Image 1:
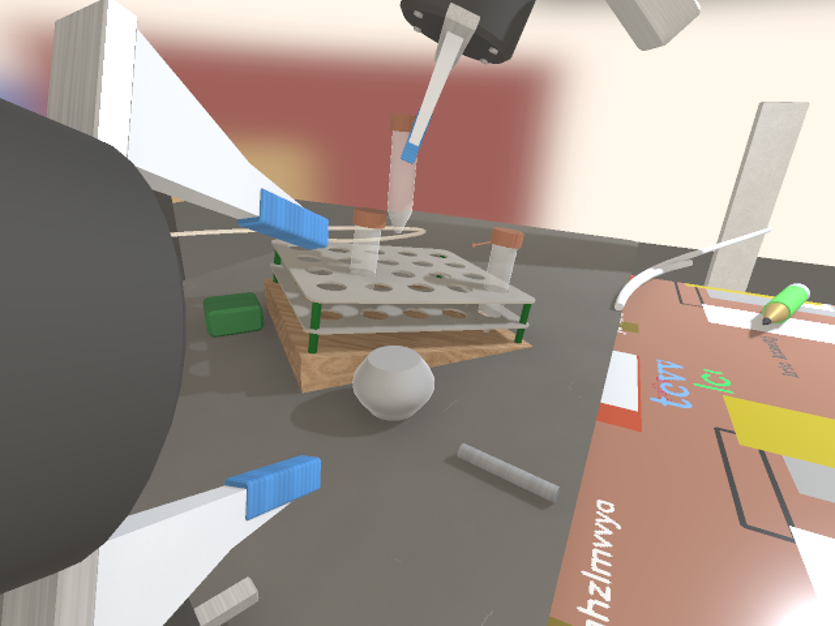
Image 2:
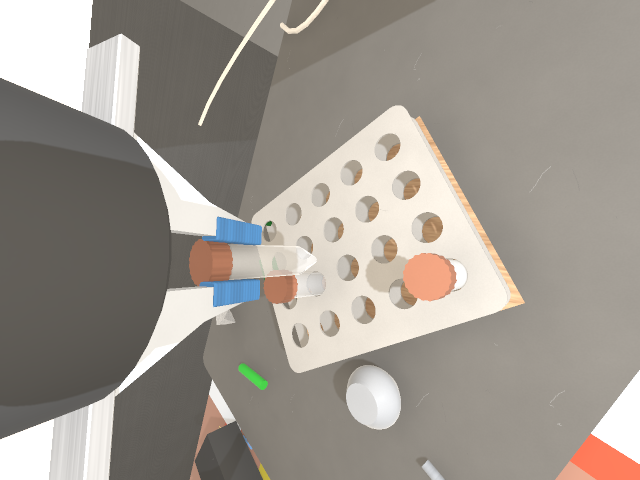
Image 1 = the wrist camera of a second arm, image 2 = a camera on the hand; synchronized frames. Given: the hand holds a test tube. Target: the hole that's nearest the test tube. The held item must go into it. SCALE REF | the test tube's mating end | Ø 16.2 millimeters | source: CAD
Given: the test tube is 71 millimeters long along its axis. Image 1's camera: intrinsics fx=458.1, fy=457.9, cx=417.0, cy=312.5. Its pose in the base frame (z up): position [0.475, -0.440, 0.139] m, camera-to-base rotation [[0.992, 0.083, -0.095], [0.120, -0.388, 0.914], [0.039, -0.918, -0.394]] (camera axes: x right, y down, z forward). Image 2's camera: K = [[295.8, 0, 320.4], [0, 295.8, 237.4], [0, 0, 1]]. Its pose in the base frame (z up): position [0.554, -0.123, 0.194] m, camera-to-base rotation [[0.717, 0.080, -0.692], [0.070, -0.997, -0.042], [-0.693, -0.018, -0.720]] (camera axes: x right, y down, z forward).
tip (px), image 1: (397, 232)
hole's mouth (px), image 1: (402, 273)
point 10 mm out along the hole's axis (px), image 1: (405, 259)
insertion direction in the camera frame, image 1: [-0.16, 0.93, 0.34]
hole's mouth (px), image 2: (347, 267)
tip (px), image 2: (314, 259)
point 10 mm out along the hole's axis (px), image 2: (338, 267)
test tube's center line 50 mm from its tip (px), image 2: (243, 261)
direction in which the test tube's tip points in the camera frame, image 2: [0.65, 0.04, 0.76]
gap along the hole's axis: 25.9 mm
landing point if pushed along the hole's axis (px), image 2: (338, 260)
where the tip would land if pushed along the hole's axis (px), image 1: (392, 270)

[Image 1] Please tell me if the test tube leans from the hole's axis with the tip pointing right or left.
right

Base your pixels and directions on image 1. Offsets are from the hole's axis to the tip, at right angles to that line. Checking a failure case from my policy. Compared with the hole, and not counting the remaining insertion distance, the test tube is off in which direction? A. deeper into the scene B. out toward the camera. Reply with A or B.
A

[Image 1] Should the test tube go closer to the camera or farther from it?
Closer

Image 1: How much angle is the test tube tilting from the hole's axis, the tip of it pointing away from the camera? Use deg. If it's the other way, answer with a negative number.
2

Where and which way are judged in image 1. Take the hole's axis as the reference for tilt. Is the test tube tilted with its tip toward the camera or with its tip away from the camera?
It's tilted 2° with its tip away from the camera.

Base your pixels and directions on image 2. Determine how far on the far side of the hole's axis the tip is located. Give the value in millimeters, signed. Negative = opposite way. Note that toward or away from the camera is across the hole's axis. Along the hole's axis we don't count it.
7.3

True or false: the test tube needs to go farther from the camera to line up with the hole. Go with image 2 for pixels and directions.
False
